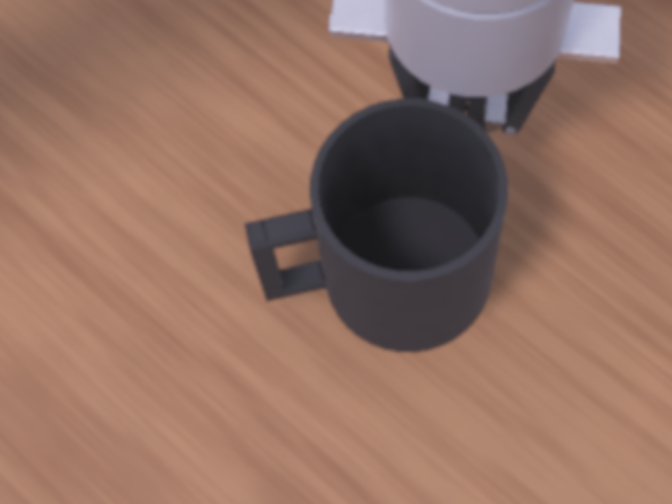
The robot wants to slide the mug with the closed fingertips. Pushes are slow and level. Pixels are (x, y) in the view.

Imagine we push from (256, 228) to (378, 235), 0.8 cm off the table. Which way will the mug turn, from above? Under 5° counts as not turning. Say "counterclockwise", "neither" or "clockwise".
clockwise
